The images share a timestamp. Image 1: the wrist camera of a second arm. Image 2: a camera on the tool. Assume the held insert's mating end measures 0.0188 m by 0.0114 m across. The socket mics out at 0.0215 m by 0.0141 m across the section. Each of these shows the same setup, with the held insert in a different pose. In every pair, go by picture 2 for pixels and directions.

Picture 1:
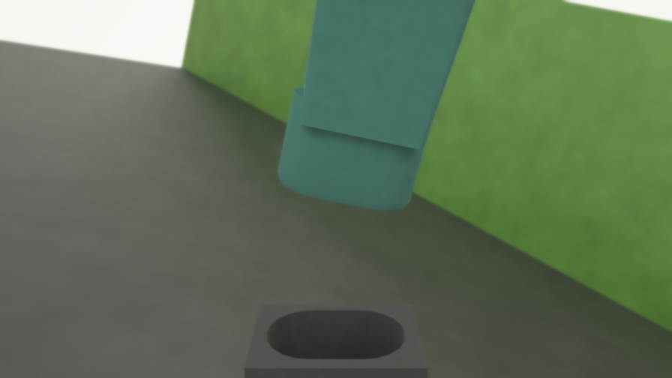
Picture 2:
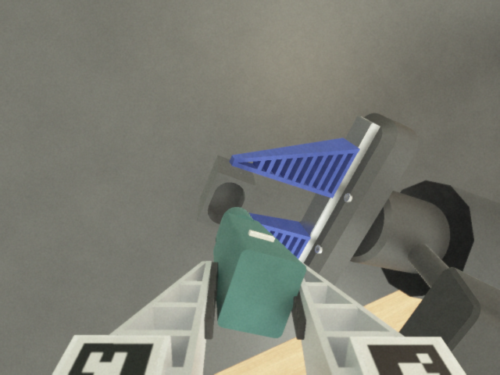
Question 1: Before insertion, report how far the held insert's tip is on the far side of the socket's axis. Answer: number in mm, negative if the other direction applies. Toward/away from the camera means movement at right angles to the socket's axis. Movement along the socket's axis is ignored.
0
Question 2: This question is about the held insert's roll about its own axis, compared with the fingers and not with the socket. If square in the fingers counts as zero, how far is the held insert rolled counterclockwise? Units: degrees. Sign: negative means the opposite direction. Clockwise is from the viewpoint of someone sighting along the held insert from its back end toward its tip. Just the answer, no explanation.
-18
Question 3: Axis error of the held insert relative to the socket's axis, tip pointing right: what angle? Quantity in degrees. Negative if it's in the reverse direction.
-6
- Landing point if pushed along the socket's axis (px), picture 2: x=230, y=203

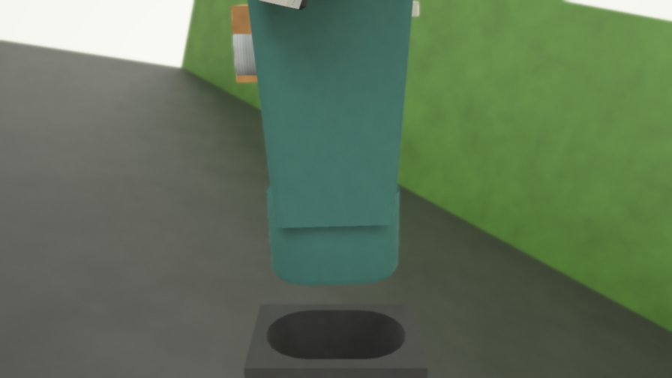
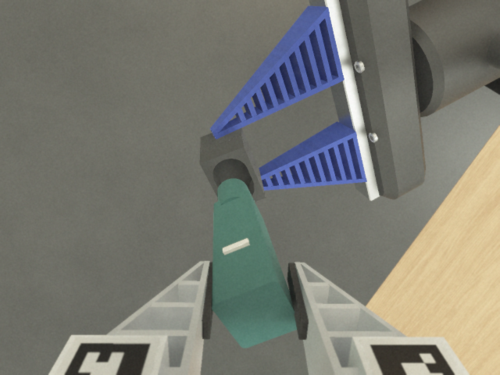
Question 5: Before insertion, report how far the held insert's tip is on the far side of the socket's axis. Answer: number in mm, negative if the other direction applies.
0
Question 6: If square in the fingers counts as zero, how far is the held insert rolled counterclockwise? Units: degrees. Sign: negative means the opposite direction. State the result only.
24
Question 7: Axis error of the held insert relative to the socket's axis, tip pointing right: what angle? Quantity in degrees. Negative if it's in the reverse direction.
-2
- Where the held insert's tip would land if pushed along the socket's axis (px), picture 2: x=234, y=181

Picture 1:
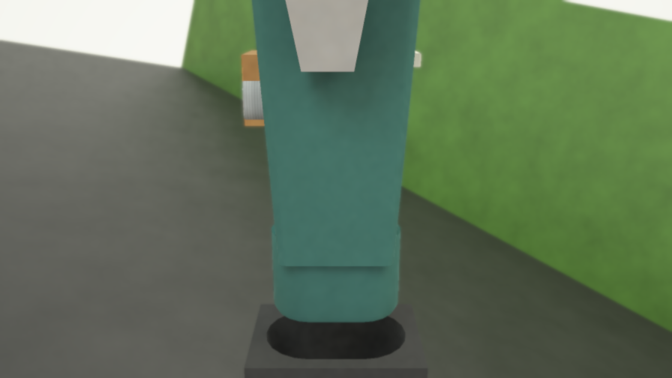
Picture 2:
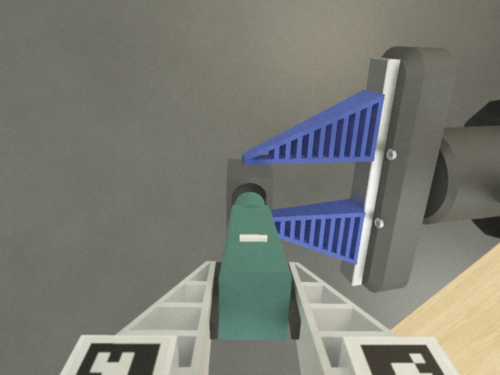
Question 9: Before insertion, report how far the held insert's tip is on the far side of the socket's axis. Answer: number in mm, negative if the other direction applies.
0
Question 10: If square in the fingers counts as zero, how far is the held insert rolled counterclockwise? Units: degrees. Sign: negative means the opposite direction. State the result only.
0
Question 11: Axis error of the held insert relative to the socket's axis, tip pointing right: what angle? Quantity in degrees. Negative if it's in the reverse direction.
0
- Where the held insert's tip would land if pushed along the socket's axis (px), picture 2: x=249, y=207

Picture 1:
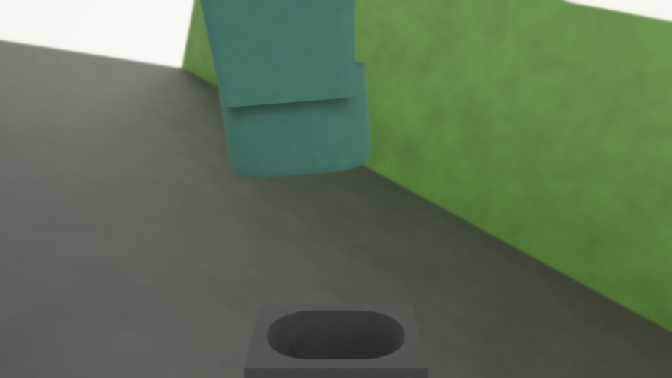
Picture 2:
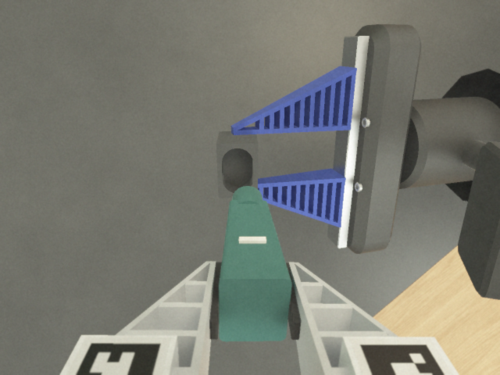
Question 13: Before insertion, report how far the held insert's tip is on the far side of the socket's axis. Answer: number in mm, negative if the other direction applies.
5
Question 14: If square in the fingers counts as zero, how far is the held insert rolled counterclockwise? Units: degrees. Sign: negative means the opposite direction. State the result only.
0
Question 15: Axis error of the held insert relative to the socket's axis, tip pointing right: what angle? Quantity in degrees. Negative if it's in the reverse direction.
-1
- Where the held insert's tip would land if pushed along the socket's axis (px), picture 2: x=245, y=181

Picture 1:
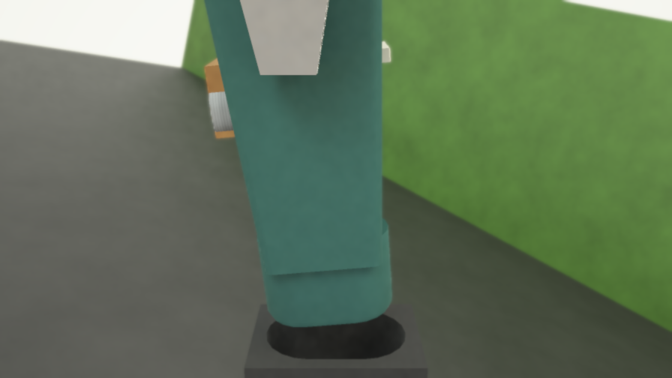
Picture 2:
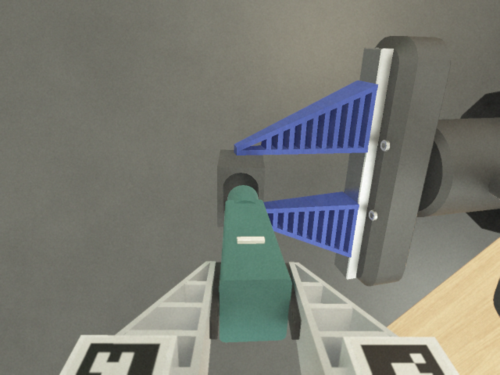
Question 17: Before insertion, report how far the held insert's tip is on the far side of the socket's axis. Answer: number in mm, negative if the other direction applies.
1
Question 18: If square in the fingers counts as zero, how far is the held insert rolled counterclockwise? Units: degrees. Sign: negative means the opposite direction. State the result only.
0
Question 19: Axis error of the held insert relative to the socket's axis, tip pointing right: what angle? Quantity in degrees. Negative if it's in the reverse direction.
-3
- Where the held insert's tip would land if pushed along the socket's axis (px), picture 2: x=242, y=200
